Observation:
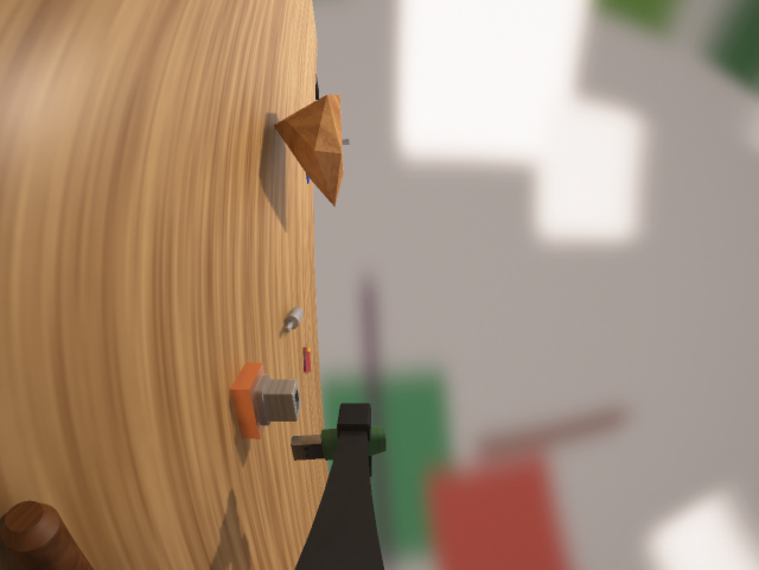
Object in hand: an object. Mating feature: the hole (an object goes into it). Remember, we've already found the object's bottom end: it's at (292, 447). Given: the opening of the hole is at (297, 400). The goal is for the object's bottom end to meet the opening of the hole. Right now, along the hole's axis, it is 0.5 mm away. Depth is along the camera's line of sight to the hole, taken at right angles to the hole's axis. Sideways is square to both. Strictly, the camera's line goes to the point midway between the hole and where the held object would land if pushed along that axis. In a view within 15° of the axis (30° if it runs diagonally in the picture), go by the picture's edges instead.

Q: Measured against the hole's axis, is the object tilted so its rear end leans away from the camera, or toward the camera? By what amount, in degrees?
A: Away, 5 deg
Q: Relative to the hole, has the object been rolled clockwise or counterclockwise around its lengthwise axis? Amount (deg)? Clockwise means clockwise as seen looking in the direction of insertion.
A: Hard to tell from this view: probably between 21 deg clockwise and 7 deg counterclockwise. A closer look or another angle would help.
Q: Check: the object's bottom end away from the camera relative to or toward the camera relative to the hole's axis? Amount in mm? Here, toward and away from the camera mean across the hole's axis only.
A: Hard to tell from this view: probably between 20.0 mm toward and 8.0 mm toward. A closer look or another angle would help.
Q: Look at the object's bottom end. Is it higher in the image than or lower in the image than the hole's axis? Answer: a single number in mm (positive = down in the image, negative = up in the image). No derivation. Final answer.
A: 20.1
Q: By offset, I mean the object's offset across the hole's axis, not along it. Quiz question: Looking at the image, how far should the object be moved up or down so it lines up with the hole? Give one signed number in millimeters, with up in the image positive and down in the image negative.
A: +20.1 mm
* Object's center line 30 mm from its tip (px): (368, 440)
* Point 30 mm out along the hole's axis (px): (364, 397)
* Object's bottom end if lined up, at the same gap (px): (298, 400)
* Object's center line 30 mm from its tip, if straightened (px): (369, 445)
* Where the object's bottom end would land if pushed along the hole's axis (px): (291, 447)
